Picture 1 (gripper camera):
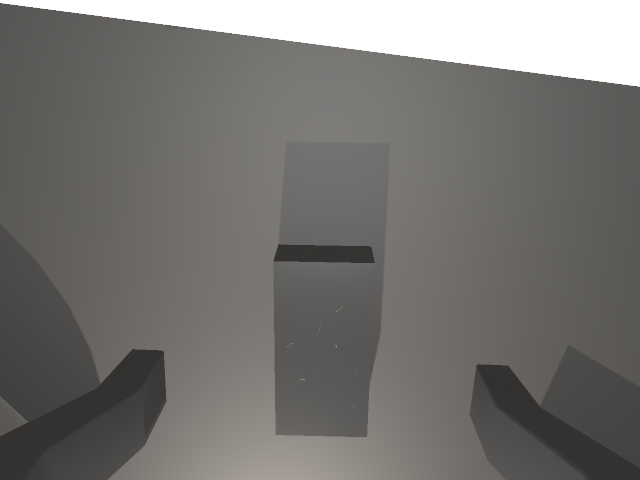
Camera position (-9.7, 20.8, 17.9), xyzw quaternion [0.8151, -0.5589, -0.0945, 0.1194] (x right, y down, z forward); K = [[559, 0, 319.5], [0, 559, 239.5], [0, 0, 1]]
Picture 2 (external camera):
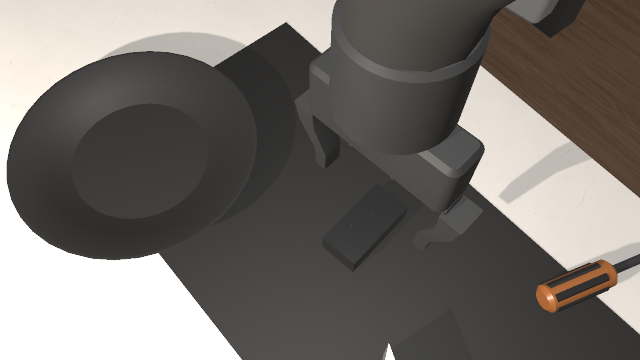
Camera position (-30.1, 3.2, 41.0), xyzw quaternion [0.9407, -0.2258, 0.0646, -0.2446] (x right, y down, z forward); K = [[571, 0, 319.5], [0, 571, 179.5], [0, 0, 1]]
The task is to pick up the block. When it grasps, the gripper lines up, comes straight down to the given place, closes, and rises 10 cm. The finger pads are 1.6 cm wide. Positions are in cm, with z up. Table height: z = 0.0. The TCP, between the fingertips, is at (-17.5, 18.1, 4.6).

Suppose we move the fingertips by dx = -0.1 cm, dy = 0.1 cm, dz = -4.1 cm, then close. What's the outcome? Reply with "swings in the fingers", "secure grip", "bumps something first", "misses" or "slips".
secure grip

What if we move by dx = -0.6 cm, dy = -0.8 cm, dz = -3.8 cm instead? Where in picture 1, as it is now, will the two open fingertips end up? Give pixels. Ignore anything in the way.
(214, 340) and (459, 351)

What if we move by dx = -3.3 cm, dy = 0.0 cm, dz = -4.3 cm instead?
(173, 387) and (404, 398)

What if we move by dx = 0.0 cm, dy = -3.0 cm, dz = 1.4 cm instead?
(262, 444) and (593, 459)
